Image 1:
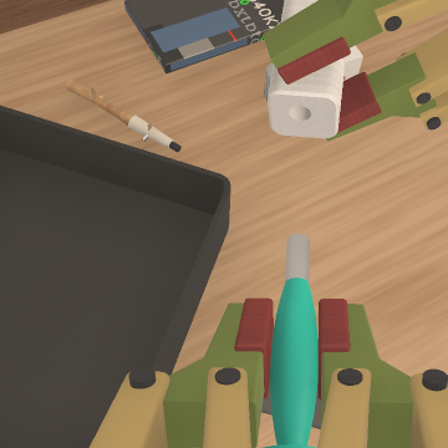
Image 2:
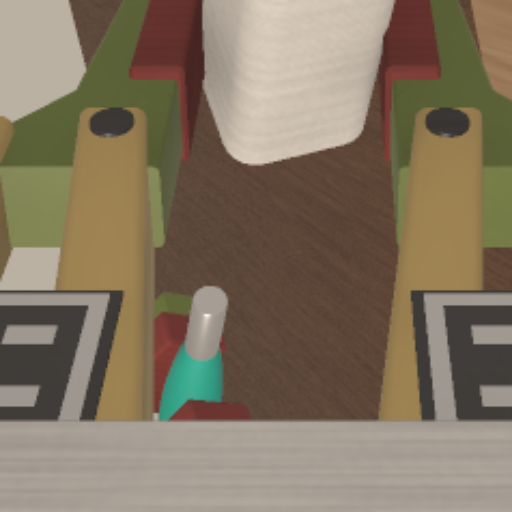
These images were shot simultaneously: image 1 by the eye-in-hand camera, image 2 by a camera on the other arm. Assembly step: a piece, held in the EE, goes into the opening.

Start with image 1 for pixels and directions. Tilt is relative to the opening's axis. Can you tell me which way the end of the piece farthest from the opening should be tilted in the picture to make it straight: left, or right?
Left
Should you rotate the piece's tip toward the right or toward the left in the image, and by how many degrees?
Toward the right, 5°
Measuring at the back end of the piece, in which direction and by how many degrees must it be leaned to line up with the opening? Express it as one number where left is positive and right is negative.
+5°
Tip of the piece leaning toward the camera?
No
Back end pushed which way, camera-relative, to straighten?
Away from the camera.
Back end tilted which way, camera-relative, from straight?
Toward the camera.
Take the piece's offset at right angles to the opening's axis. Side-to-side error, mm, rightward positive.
4.0 mm
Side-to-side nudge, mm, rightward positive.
-4.0 mm
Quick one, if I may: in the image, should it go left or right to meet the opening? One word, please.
left
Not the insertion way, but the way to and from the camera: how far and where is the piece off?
7.0 mm too close to the camera
